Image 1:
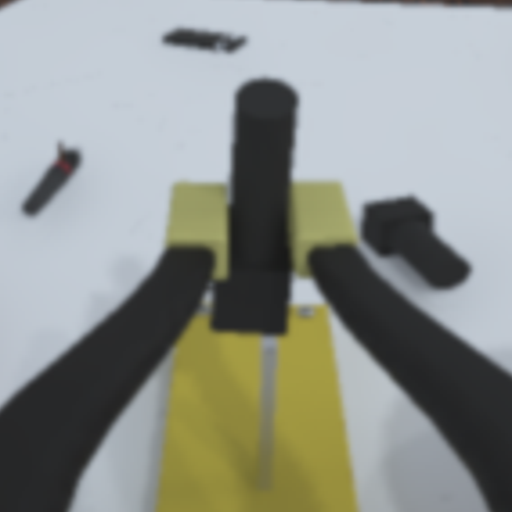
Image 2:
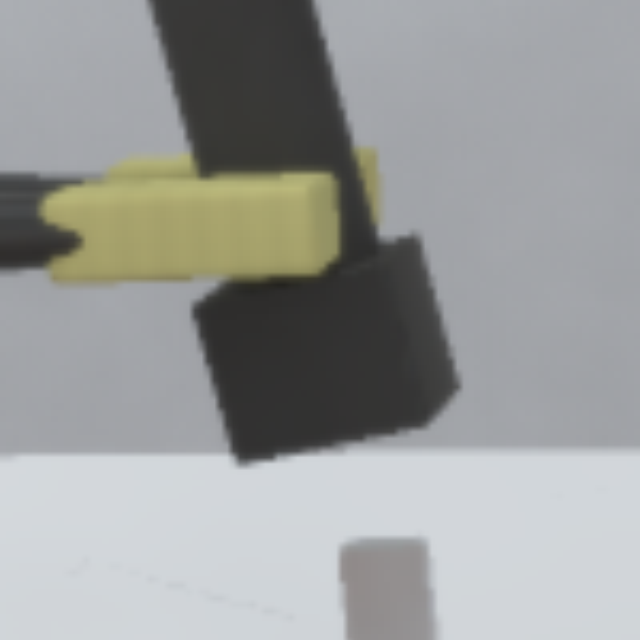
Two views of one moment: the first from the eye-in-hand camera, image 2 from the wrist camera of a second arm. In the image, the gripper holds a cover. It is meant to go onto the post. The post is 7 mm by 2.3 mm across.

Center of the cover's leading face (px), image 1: [250, 303]
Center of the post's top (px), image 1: [269, 338]
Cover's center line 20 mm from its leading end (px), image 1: [258, 204]
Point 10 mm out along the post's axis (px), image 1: [271, 288]
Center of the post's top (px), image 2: [382, 539]
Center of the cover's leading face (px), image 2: [349, 428]
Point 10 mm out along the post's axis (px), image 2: [369, 416]
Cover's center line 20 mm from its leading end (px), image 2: [283, 190]
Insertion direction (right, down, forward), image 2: [0.10, 0.99, 0.14]
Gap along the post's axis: 9 mm
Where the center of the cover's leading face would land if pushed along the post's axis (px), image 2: [360, 531]
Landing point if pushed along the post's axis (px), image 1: [249, 346]
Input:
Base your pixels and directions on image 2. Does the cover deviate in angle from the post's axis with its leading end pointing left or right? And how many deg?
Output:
9° right
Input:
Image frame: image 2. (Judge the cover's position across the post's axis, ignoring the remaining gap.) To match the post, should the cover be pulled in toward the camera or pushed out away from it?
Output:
Pulled in
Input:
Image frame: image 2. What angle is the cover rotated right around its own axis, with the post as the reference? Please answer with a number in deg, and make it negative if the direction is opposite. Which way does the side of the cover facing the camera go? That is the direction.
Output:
-3
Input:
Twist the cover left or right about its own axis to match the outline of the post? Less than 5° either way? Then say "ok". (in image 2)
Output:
ok
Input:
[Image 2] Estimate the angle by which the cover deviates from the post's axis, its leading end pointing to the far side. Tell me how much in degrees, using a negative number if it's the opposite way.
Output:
0
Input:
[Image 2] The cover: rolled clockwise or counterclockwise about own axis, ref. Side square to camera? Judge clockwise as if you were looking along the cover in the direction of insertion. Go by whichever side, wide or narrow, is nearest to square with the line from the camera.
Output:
Clockwise
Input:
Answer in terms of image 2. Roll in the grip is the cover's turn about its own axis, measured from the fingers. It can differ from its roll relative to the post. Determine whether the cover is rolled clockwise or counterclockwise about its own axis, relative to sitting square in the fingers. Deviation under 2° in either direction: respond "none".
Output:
Clockwise
